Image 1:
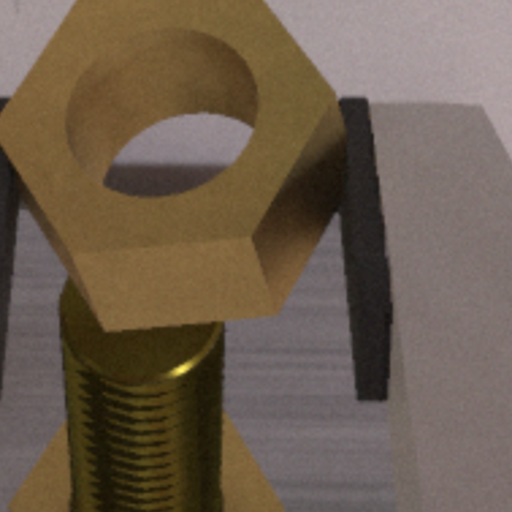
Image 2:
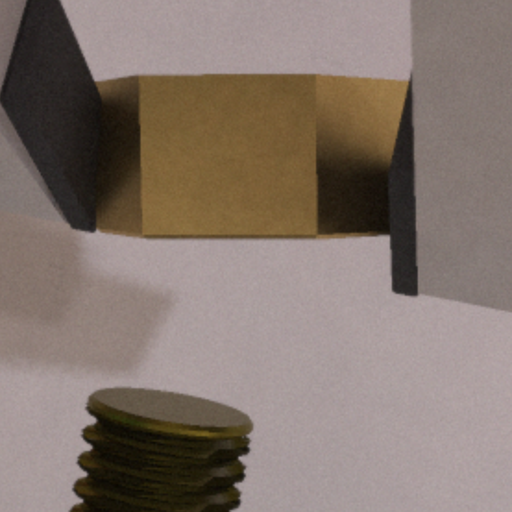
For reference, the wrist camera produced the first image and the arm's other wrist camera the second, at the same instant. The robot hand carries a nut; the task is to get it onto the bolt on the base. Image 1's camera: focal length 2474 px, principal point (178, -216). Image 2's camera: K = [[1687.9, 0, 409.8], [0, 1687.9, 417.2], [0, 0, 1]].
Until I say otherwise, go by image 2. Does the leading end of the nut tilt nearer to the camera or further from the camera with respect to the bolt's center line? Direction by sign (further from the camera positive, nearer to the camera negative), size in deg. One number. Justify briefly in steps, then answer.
If it were straight, the nut would be seen about 85° from end-on
It's seen about 88° from end-on
Its tail end leans 88 - 85 = 3° further from the camera, so its leading end points nearer to the camera
Answer: -3

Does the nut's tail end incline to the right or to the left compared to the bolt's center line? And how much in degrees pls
left, 11°
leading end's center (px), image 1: (191, 194)
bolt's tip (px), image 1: (141, 304)
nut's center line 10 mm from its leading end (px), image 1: (162, 112)
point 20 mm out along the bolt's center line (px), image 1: (137, 152)
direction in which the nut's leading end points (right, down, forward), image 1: [0.19, 0.64, 0.75]
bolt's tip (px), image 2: (172, 406)
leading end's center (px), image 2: (255, 233)
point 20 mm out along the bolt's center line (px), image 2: (221, 118)
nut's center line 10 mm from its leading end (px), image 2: (253, 84)
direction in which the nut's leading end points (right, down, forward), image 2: [0.00, 0.99, 0.15]
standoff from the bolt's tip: 12.7 mm
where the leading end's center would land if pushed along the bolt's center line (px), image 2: (223, 413)
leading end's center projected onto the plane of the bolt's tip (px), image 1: (190, 288)
